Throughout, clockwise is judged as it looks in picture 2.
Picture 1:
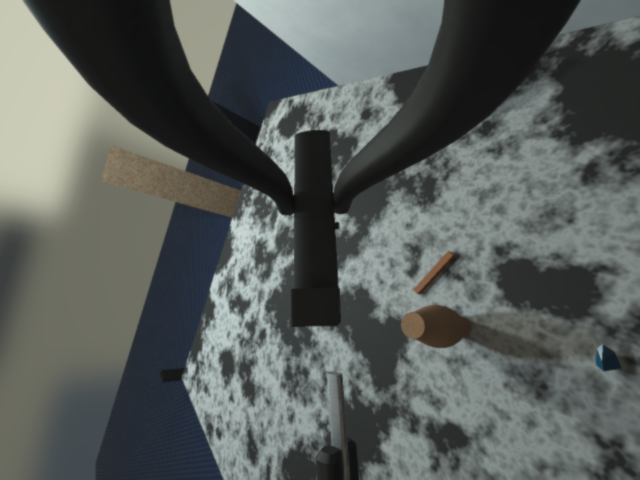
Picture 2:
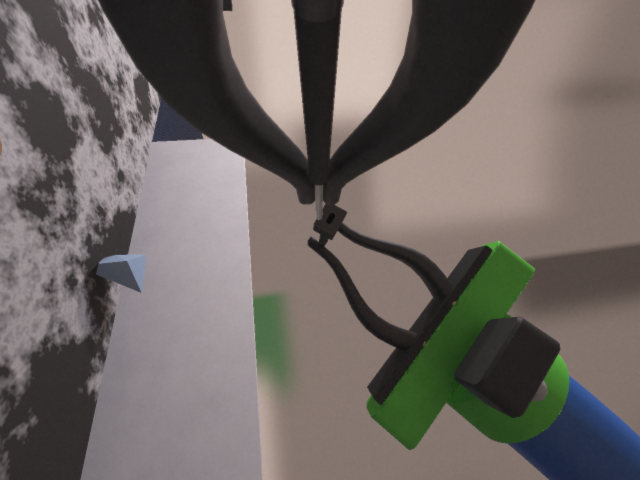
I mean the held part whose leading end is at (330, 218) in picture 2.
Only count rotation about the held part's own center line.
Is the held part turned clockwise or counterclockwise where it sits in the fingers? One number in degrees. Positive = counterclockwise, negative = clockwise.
10
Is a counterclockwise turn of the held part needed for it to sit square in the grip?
no
